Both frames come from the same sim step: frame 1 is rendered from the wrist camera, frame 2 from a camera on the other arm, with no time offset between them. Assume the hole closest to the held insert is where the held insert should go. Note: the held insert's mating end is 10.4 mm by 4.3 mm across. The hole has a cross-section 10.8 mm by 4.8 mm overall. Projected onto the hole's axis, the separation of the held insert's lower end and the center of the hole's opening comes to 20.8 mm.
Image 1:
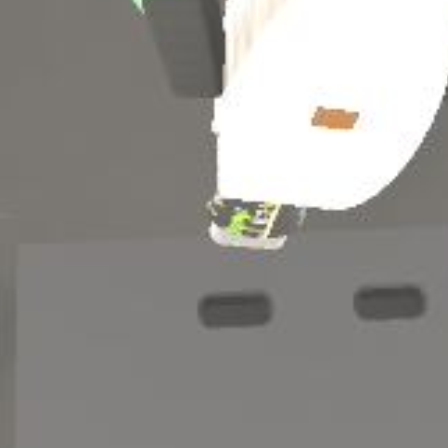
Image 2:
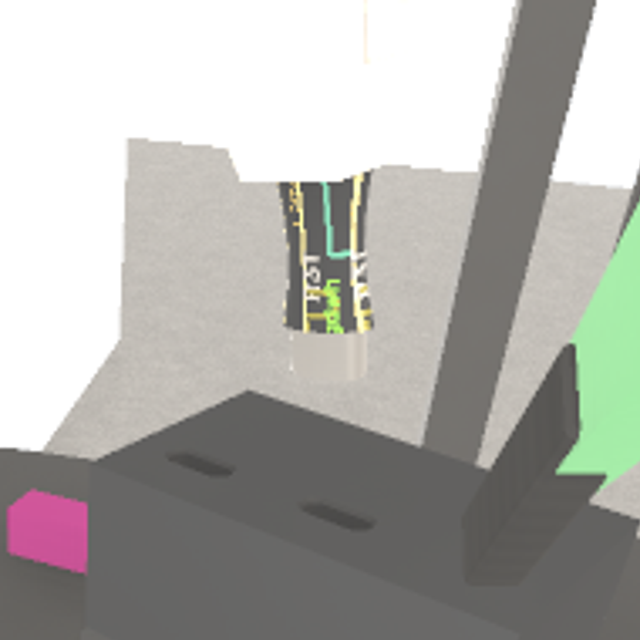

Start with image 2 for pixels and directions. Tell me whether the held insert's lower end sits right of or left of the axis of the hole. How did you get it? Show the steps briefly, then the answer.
Bottom at (329, 374), hole at (336, 513)
Gap along the axis ≈ 20.8 mm
Pushed straight in, it lands at (305, 520)
Its miss has a component of 29.5 px left
Scale that way ≈ 6.99 px/mm
Offset = 29.5 / 6.99 = 4.2 mm
So: Left
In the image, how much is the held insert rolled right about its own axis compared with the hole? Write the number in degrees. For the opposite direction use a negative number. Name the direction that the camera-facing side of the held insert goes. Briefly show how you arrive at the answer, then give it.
Across its bottom, its midline runs from (299, 370) to (360, 377)
Matched to the hole, that would run from (297, 371) to (362, 376)
So it's rolled about 4° left
So: -4
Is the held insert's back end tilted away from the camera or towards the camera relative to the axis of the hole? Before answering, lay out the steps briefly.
If it were straight, the held insert would be seen about 71° from end-on
It's seen about 74° from end-on
Its back end leans 74 - 71 = 3° away from the camera, so its bottom points towards the camera
So: Away
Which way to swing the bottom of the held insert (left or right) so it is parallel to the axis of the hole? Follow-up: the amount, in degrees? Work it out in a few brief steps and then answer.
Bottom at (329, 374)
30 mm back along its center line: (320, 108)
If it were straight, that would be at (372, 109)
The difference has a component of 51.6 px left
At about 8.75 px/mm, that's 51.6 / 8.75 = 5.9 mm
Its back end leans asin(5.9 / 30) = 11° that way, so its bottom points right
So: 11 degrees left
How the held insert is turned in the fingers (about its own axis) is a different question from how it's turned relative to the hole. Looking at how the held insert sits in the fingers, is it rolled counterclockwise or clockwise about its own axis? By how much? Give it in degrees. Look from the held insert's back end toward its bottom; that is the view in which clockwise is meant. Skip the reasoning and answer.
2 degrees counterclockwise
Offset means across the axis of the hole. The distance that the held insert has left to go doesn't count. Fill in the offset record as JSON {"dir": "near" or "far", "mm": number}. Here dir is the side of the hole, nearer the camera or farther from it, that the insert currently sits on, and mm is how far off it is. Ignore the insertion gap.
{"dir": "near", "mm": 3.4}
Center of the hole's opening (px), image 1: (236, 309)
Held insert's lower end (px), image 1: (247, 233)
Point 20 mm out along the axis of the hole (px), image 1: (233, 269)
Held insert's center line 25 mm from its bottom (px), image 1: (285, 147)
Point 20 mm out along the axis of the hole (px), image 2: (361, 375)
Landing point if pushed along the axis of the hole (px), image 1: (248, 278)
